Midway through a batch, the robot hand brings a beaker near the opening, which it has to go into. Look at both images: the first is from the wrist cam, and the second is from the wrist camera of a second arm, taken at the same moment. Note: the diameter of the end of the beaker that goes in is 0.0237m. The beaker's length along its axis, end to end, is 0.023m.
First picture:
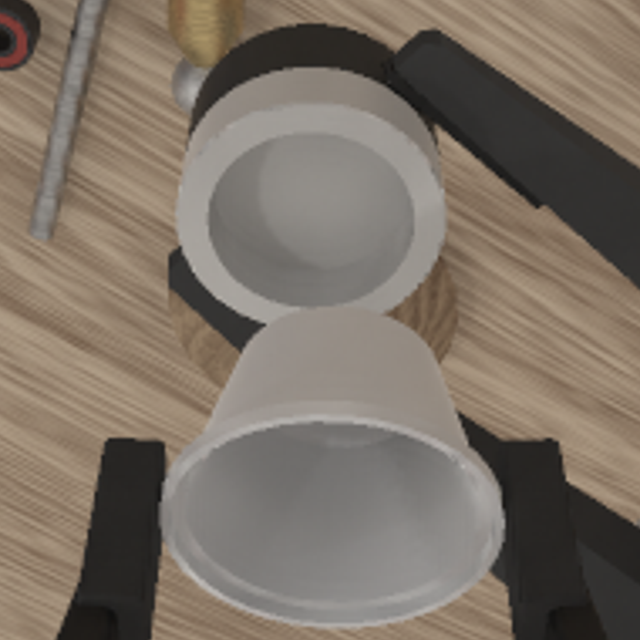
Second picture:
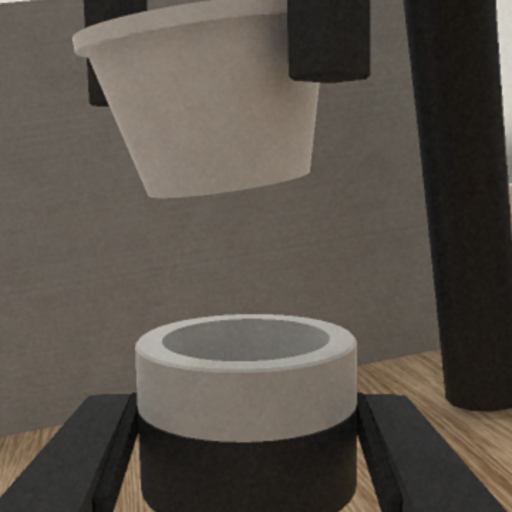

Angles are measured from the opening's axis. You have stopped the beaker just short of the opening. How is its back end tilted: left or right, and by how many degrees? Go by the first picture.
Left, 2.3°
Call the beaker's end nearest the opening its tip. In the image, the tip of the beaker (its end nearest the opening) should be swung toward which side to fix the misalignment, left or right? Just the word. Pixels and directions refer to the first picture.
left
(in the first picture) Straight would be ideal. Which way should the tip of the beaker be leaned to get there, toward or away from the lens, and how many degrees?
Away from the lens, 7.9°
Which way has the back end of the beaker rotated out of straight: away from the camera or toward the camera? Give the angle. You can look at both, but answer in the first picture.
Away from the camera, 7.9°
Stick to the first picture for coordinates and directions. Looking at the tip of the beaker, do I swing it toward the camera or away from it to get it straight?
Away
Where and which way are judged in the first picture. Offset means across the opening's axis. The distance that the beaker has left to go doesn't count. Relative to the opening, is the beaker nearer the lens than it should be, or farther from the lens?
Farther
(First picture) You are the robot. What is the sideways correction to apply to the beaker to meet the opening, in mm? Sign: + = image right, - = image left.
-3.4 mm
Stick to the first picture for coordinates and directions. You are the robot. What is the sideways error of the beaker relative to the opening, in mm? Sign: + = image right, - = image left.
+3.4 mm
